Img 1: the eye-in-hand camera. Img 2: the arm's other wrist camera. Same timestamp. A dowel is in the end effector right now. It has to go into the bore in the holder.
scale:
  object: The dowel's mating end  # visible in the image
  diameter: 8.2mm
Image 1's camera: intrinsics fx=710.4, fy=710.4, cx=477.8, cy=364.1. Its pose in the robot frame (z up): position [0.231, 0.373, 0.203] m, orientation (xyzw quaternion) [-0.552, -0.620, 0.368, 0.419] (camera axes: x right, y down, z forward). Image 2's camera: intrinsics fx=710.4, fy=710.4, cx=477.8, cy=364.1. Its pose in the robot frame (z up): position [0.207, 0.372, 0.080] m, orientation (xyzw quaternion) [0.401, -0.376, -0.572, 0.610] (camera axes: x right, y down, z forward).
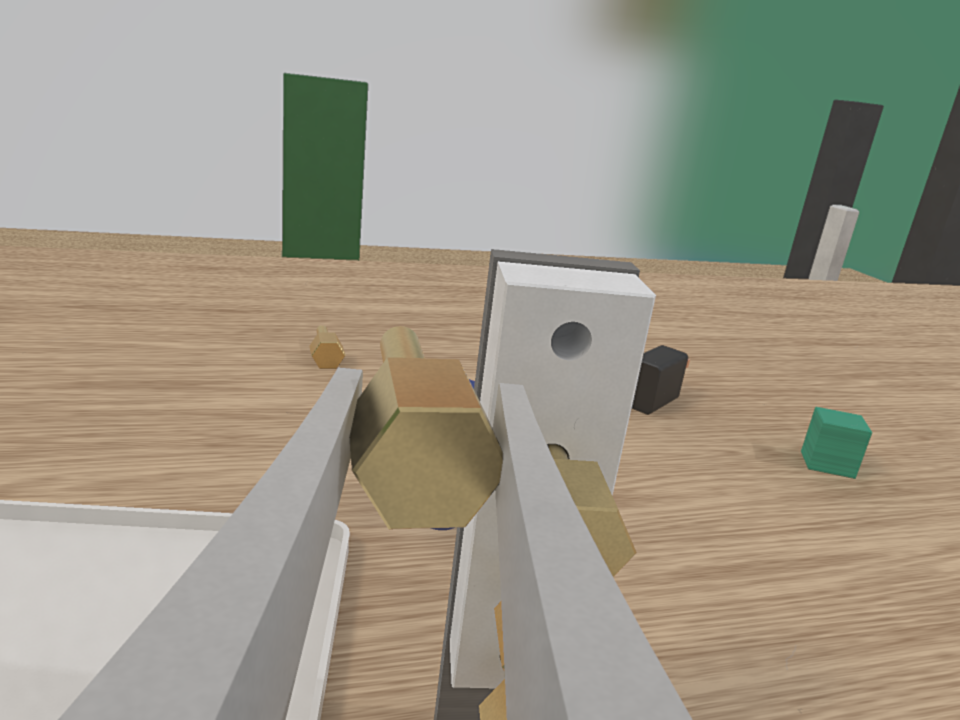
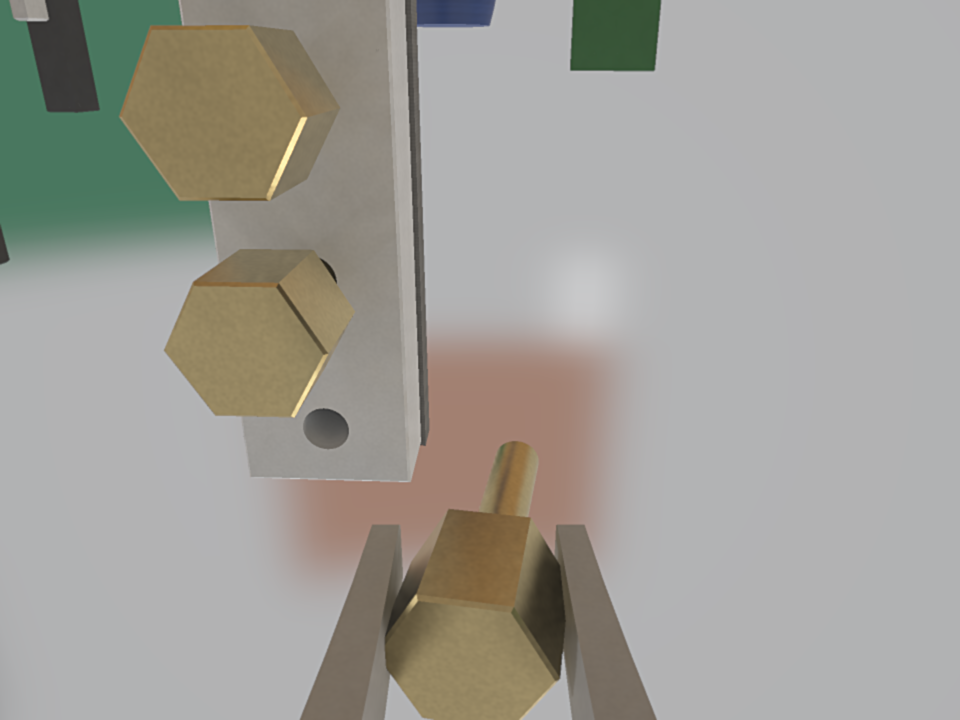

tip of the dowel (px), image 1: x=399, y=344
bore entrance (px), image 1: x=571, y=341
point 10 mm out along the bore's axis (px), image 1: x=580, y=357
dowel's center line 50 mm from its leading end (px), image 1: x=433, y=469
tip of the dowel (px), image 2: x=517, y=459
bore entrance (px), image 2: x=325, y=429
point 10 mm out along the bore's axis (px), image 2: x=313, y=454
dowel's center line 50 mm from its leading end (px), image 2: x=465, y=664
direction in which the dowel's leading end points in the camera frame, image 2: [0.18, -0.39, 0.90]
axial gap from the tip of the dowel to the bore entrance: 10.0 mm
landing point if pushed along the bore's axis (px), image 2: x=517, y=433
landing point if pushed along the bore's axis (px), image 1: x=400, y=327
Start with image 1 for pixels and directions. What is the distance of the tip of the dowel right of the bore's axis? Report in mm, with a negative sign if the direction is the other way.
-36.6
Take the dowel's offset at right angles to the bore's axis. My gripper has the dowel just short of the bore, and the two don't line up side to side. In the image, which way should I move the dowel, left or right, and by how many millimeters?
Right, 36.6 mm
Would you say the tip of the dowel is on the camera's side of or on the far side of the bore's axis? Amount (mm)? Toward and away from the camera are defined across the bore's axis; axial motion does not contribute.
camera's side, 12.9 mm
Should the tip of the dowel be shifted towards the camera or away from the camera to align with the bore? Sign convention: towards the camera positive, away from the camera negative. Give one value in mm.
-12.9
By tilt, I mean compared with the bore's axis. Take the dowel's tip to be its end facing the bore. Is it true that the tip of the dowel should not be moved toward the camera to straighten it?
Yes
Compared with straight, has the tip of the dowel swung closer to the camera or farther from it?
closer
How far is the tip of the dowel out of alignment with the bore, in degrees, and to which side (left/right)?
7 degrees, left
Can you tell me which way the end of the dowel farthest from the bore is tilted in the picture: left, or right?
Right
